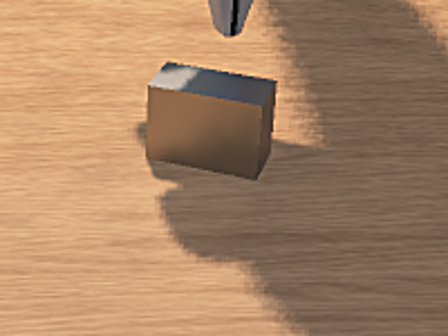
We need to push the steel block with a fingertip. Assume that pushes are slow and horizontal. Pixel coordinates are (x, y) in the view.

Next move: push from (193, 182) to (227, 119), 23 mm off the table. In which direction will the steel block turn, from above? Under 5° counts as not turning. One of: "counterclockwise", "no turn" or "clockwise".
counterclockwise
